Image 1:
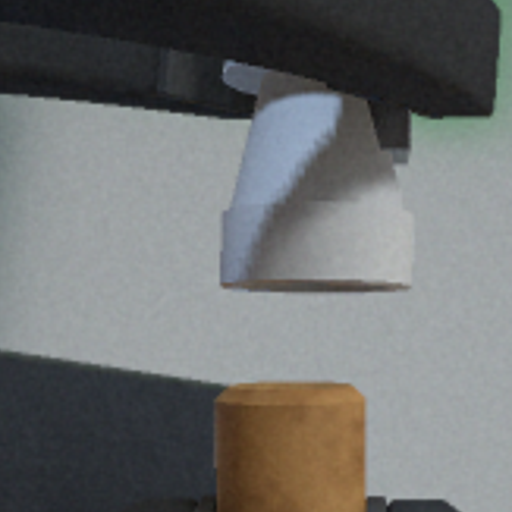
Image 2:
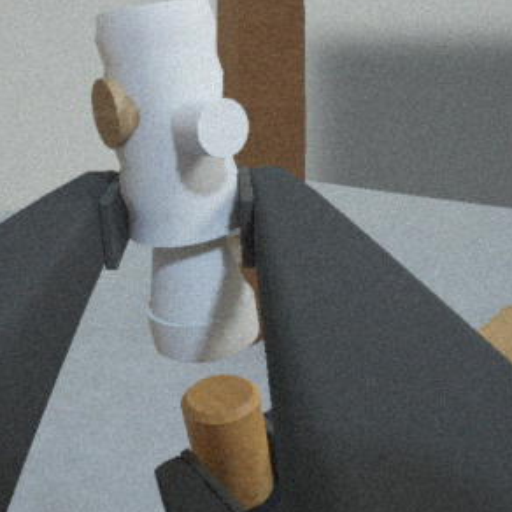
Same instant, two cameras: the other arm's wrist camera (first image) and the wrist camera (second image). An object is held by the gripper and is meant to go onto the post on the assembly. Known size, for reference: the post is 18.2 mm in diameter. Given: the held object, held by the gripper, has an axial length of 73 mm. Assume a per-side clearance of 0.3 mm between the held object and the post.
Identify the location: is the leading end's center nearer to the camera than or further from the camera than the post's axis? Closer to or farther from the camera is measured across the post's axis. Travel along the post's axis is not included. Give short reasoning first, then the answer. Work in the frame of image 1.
Image 1: leading end at (316, 288), post at (290, 385)
Image 2: leading end at (206, 335), post at (219, 393)
Let g be the gap along the axis, d the offset away from image 1's camera, and s the offset to the right in image 1
s ≈ 3.2 mm
In image 1 it looks 12.2 mm out along the axis: 1.0 g + 0.07 d = 12.2
In image 2 it looks -0.5 mm across the axis (right is positive): -0.5 d + 0.86 s = -0.5
Solving: g = 11.7 mm, d = 6.5 mm
Answer: further
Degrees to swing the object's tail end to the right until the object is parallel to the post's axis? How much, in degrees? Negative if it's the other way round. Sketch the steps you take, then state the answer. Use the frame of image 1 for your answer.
Leading end at (316, 288)
20 mm back along its center line: (317, 132)
If it were straight, that would be at (316, 131)
The difference has a component of 1.5 px to the right
At about 7.89 px/mm, that's 1.5 / 7.89 = 0.2 mm
Its tail end leans asin(0.2 / 20) = 1° that way, so its leading end points to the left
Answer: -1
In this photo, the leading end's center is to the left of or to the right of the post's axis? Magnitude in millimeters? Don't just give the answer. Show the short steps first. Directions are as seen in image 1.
Leading end at (316, 288), post at (290, 385)
Gap along the axis ≈ 11.8 mm
Pushed straight on, it lands at (316, 381)
Its miss has a component of 25.8 px to the right
Scale that way ≈ 8.13 px/mm
Offset = 25.8 / 8.13 = 3.2 mm
Answer: 3.2 mm right
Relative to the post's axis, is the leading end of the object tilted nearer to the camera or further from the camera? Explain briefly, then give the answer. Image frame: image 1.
If it were straight, the object would be seen about 91° from end-on
It's seen about 93° from end-on
Its tail end leans 93 - 91 = 2° further from the camera, so its leading end points nearer to the camera
Answer: nearer
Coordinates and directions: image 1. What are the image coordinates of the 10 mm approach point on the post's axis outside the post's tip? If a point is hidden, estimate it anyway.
(290, 302)
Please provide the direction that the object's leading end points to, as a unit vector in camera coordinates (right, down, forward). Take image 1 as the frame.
[-0.01, 1.00, 0.05]
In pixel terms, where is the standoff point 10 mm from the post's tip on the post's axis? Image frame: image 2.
(212, 358)
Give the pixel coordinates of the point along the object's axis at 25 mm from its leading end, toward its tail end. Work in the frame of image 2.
(188, 234)
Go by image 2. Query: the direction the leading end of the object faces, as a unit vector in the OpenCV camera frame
[0.14, 0.98, 0.14]
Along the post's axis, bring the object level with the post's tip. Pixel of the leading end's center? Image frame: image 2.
(213, 376)
